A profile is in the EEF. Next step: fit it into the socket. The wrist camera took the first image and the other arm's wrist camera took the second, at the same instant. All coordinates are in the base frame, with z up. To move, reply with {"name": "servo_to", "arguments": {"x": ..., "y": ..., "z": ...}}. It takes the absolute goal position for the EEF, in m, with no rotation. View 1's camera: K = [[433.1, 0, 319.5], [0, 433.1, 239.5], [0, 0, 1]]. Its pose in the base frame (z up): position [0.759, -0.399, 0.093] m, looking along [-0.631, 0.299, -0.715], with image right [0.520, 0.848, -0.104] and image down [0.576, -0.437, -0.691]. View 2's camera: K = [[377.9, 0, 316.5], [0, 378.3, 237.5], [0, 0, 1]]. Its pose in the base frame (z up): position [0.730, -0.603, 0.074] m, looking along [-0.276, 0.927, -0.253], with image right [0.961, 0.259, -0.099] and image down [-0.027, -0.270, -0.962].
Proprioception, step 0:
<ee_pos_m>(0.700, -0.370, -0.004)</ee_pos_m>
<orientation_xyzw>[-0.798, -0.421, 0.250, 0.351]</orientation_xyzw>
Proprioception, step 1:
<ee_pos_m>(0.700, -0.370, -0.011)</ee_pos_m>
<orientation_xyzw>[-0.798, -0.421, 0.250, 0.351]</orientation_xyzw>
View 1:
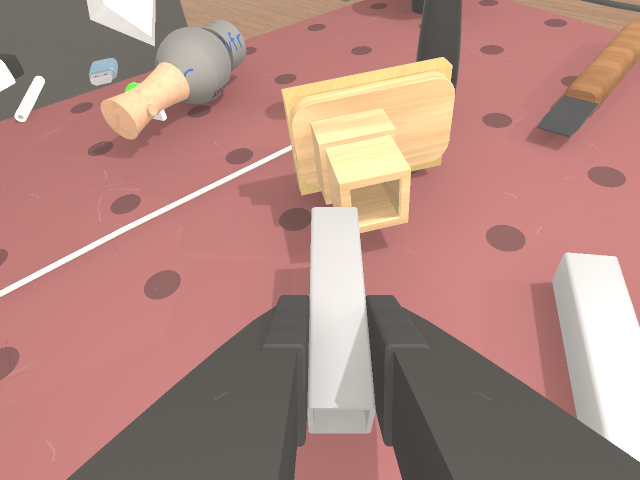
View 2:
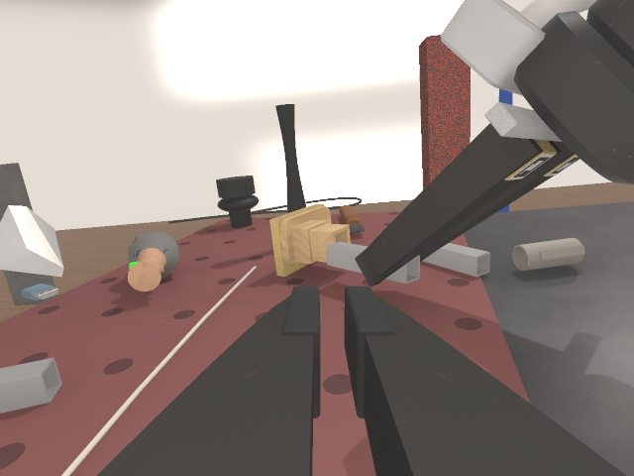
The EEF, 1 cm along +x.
{"name": "servo_to", "arguments": {"x": 0.710, "y": -0.370, "z": -0.011}}
